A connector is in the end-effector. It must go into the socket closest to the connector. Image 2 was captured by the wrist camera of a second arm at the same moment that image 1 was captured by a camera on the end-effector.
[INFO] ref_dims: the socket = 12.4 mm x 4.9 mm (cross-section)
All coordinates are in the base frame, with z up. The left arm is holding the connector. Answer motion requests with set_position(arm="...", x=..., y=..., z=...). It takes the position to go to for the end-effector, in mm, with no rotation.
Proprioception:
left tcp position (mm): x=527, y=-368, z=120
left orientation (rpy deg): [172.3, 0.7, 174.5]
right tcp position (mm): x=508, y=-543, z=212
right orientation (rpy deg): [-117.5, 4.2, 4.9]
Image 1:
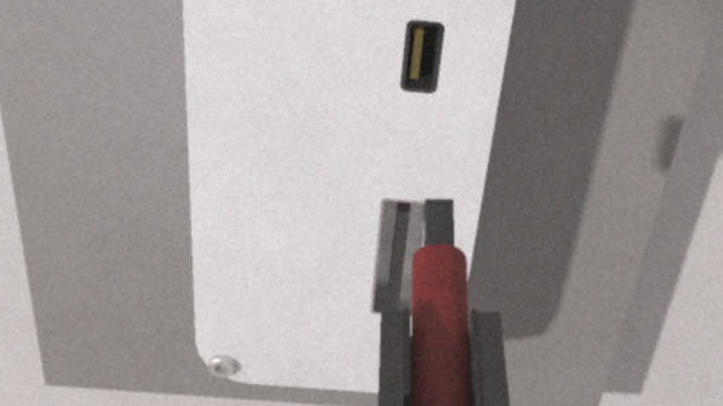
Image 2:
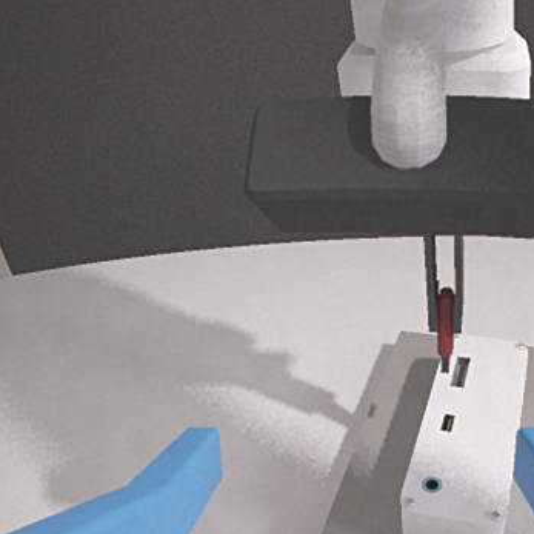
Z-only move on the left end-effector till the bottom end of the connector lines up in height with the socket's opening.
set_position(arm="left", x=527, y=-368, z=89)
